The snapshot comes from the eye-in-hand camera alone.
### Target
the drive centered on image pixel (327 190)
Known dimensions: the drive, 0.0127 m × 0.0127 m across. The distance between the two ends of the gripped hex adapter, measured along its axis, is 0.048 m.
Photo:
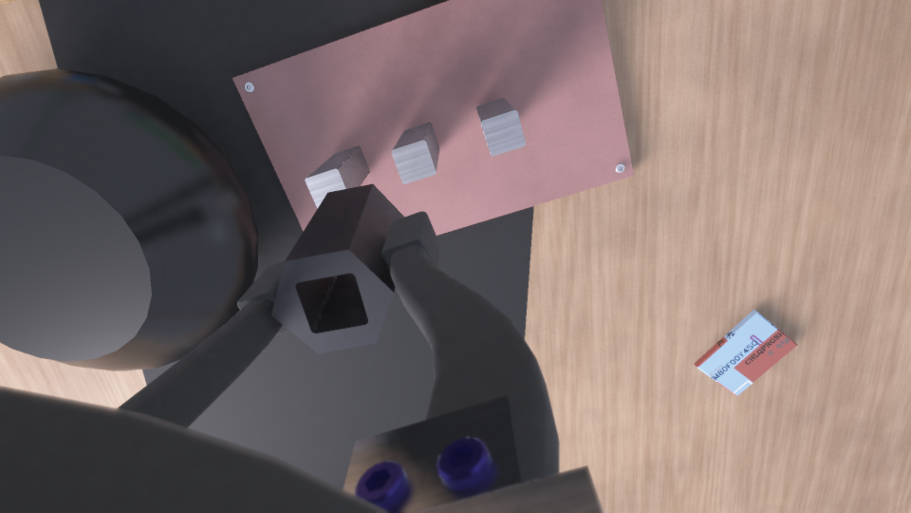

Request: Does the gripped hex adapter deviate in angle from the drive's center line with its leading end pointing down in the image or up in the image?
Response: up

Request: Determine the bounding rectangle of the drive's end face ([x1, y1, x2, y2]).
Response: [304, 168, 351, 211]

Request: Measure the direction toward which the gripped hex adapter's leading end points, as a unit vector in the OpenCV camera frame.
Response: [-0.04, -0.42, 0.91]

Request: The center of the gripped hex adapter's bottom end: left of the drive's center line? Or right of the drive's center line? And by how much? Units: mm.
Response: right, 17 mm

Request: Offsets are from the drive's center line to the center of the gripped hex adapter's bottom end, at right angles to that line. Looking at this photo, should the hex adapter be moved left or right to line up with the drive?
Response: It should be moved left.

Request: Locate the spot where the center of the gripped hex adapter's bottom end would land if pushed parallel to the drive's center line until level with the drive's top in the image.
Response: [375, 198]

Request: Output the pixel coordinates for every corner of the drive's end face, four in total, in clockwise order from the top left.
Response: [304, 178], [337, 168], [351, 201], [318, 211]

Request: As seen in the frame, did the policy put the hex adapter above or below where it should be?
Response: Below

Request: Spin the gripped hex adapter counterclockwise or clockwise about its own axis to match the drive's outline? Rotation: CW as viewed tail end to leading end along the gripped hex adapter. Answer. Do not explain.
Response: counterclockwise

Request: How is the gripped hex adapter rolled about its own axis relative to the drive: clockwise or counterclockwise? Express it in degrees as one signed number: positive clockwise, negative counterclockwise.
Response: +7.5

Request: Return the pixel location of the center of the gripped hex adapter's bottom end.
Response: [360, 224]
